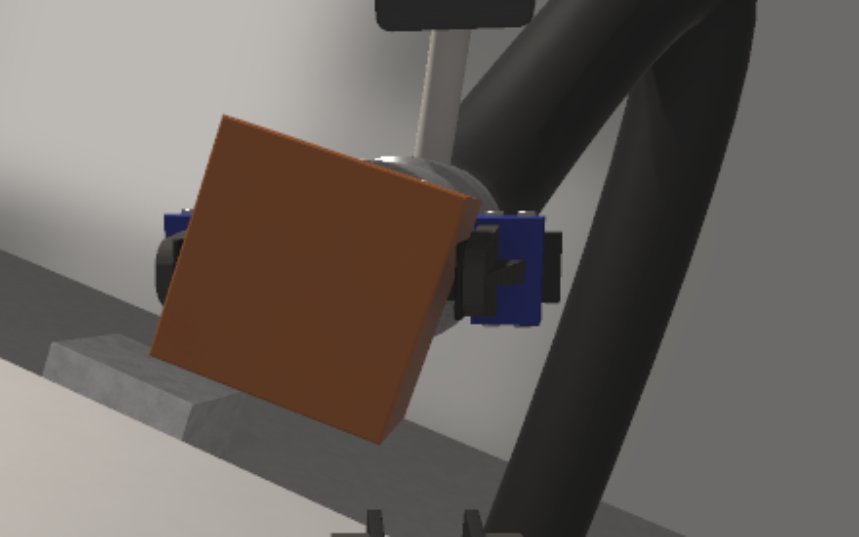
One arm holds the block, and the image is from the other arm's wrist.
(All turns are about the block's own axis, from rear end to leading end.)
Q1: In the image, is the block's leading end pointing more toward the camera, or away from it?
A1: Toward

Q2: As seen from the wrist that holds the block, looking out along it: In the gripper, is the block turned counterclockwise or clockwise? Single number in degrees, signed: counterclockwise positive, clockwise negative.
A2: 18

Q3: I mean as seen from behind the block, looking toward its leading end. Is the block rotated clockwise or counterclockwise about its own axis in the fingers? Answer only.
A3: Counterclockwise

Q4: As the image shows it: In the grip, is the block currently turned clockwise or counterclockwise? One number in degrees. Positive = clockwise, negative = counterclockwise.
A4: 18

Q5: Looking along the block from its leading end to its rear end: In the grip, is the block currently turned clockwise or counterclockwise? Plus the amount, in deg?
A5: Clockwise, 18°
